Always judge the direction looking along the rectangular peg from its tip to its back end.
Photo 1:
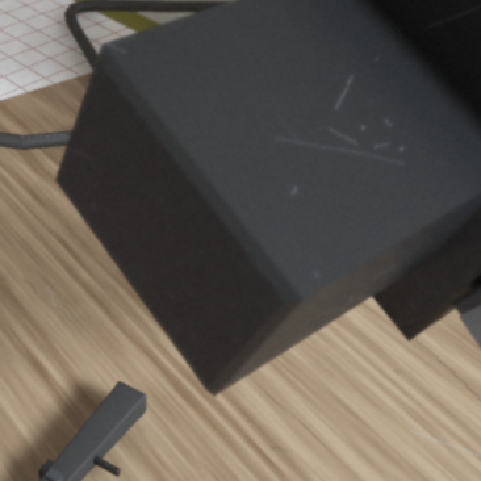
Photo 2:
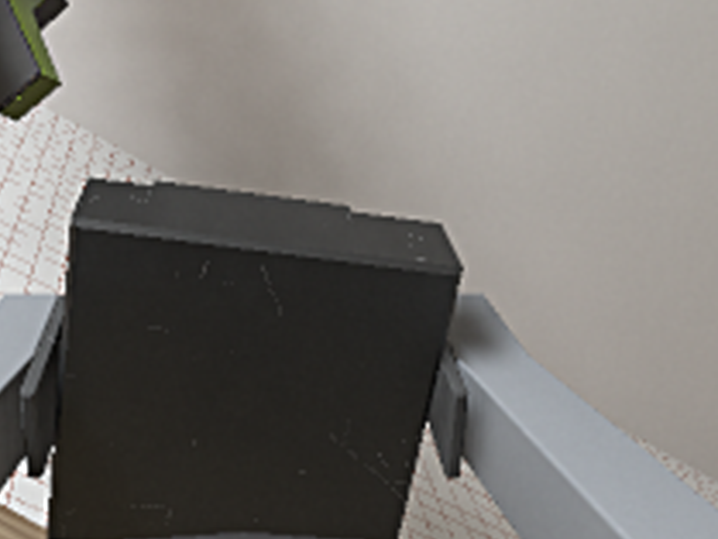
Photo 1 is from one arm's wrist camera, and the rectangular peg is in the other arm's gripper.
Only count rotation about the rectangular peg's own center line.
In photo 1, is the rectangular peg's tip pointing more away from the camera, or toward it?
Toward
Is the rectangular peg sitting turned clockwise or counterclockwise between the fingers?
Counterclockwise
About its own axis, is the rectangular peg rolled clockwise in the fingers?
No
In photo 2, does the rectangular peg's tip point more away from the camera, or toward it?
Away
